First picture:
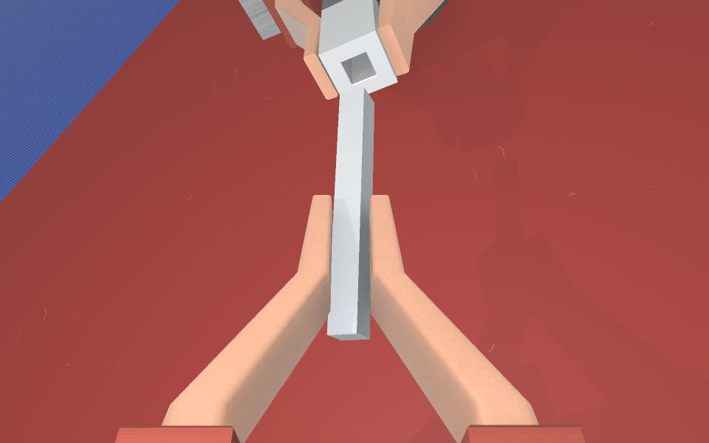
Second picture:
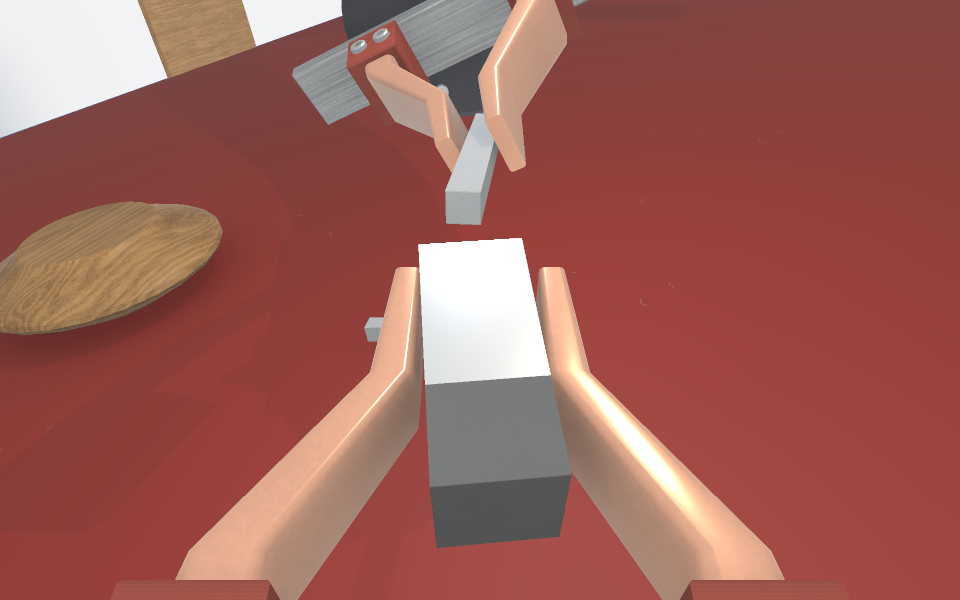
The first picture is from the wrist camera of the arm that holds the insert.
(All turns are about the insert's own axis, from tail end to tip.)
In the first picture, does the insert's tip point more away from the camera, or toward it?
away

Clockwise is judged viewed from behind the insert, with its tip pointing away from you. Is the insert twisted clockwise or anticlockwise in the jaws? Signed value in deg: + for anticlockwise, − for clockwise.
25

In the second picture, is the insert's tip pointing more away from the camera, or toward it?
toward
